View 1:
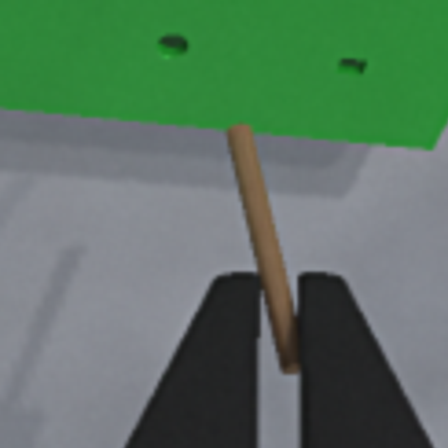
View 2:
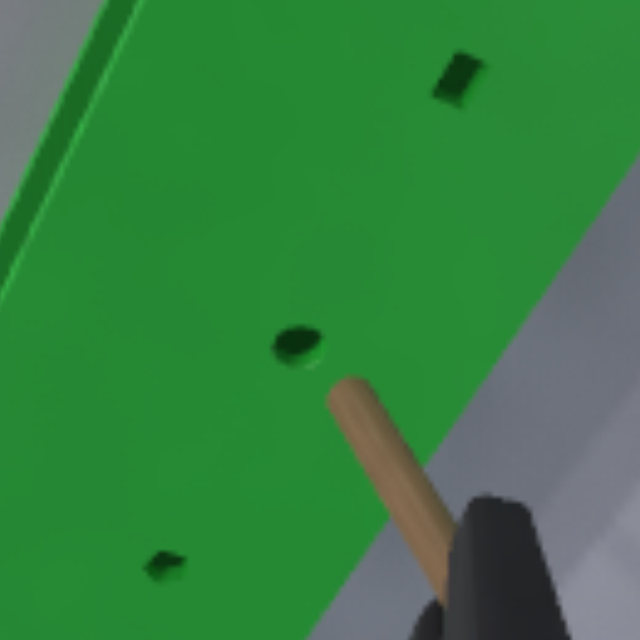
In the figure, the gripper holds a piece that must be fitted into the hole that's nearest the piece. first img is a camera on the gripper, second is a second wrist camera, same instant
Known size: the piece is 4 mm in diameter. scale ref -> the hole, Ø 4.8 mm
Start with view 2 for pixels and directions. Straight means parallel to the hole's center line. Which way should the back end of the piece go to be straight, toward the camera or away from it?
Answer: Away from the camera, by 2.6°.

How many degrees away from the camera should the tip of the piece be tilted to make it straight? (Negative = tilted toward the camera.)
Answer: -2.6°

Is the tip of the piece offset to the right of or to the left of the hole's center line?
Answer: Right

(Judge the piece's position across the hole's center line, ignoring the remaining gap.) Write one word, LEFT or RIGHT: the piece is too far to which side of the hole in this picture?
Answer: RIGHT

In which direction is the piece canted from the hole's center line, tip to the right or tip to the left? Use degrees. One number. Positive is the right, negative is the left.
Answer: -12.3

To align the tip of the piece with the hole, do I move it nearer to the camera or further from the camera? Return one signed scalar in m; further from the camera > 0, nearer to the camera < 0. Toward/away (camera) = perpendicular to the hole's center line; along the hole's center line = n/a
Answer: 0.0084

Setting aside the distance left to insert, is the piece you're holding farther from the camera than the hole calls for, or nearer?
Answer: Nearer
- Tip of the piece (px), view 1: [238, 130]
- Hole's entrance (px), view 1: [172, 46]
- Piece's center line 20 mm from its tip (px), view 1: [265, 245]
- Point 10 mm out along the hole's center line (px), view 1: [175, 90]
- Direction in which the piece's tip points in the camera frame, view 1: [-0.21, -0.88, 0.42]
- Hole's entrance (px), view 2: [299, 348]
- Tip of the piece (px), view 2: [349, 395]
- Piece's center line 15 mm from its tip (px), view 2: [410, 498]
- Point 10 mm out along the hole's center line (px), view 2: [309, 413]
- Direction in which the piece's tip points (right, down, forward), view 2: [-0.38, -0.59, 0.71]
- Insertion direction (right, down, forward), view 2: [-0.18, -0.67, 0.72]
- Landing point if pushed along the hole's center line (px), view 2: [325, 268]
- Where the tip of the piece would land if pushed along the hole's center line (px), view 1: [229, 44]

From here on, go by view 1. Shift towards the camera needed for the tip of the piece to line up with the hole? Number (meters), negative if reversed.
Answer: 0.0004
